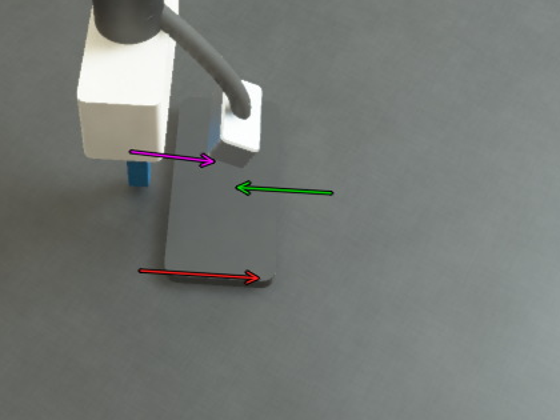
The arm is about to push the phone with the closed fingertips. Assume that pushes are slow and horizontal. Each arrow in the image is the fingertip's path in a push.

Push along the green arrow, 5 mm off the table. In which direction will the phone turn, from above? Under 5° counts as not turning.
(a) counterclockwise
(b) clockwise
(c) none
c
